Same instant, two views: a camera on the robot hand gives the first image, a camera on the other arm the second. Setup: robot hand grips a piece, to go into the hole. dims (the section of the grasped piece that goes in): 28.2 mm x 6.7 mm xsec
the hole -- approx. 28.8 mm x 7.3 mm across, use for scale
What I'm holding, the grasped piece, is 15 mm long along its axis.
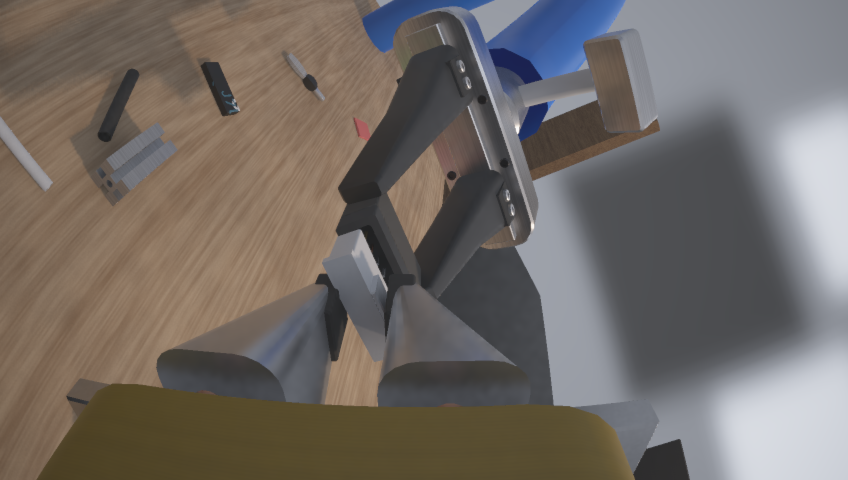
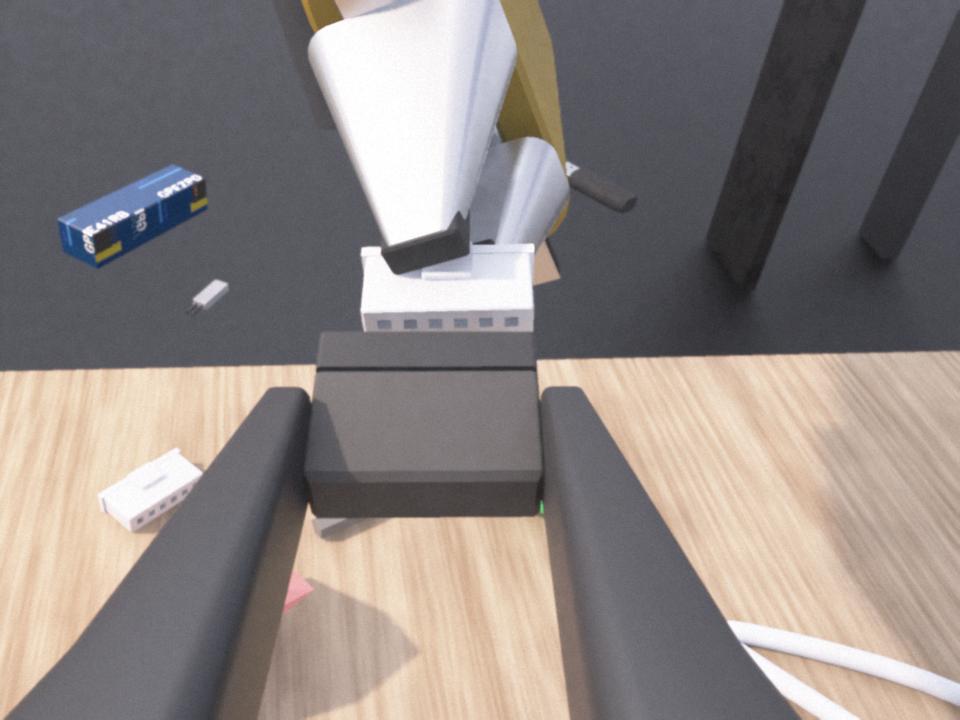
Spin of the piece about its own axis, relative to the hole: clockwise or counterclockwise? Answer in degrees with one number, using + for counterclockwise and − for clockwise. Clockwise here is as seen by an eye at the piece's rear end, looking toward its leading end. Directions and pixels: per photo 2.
-2

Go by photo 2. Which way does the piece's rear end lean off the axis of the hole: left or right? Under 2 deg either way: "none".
none

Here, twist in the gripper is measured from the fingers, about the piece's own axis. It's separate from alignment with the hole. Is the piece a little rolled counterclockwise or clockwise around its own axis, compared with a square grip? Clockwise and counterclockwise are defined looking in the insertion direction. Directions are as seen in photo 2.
counterclockwise

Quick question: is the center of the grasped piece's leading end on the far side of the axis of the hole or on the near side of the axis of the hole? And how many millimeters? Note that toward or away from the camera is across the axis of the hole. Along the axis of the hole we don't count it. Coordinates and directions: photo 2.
far side, 0.6 mm

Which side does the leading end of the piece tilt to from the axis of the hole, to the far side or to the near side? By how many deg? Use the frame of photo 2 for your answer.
0 deg
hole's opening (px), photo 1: (379, 273)
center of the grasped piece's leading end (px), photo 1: (370, 279)
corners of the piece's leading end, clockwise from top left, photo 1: (336, 236), (360, 228), (401, 317), (378, 324)
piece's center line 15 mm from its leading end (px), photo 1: (363, 312)
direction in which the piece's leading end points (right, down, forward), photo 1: [0.00, -0.43, 0.90]
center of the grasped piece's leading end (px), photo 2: (448, 323)
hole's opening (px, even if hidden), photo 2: (428, 356)
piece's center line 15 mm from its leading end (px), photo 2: (448, 261)
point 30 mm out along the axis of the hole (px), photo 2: (432, 229)
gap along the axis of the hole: 7.7 mm
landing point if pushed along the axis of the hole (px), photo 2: (447, 358)
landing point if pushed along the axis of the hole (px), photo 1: (373, 265)

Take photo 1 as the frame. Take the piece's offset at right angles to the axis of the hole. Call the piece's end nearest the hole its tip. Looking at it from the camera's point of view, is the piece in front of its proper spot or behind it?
front

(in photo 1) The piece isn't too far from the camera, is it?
No, it isn't.
